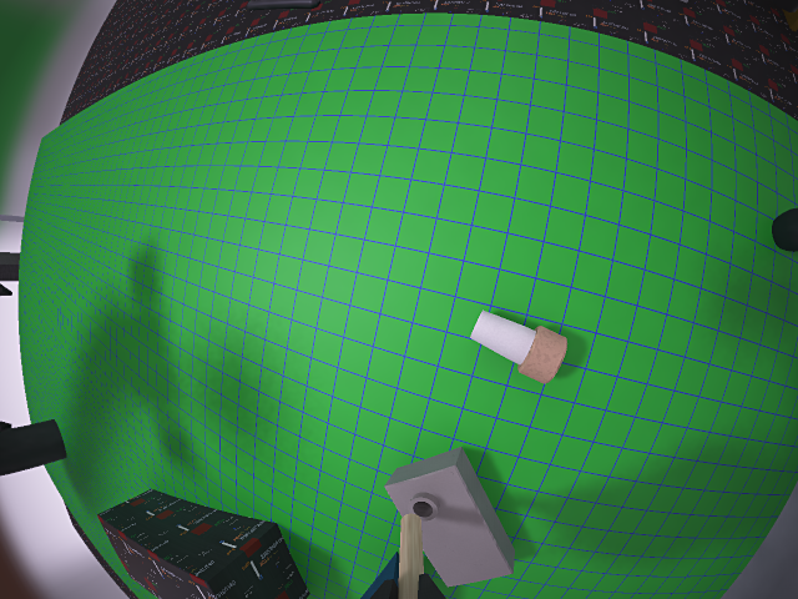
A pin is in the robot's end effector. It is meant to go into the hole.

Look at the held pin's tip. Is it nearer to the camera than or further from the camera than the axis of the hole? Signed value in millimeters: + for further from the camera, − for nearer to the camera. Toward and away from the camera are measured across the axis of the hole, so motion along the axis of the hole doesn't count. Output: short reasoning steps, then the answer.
Tip at (411, 521), hole at (422, 509)
Gap along the axis ≈ 8.2 mm
Pushed straight in, it lands at (416, 510)
Its miss has a component of 3.8 px further from the camera
Scale that way ≈ 1.67 px/mm
Offset = 3.8 / 1.67 = 2.3 mm
Answer: 2.3
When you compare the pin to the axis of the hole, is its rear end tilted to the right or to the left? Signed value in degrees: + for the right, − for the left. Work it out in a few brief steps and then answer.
Tip at (411, 521)
30 mm back along its center line: (411, 567)
If it were straight, that would be at (387, 567)
The difference has a component of 21.5 px to the right
At about 2.79 px/mm, that's 21.5 / 2.79 = 7.7 mm
Its rear end leans asin(7.7 / 30) = 15° that way, so its tip points to the left
Answer: 15
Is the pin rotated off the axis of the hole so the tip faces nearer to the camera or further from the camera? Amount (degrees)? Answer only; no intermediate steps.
further, 7°
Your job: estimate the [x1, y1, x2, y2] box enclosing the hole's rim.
[412, 501, 432, 517]
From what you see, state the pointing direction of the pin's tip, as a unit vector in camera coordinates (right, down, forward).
[0.01, 0.00, 1.00]
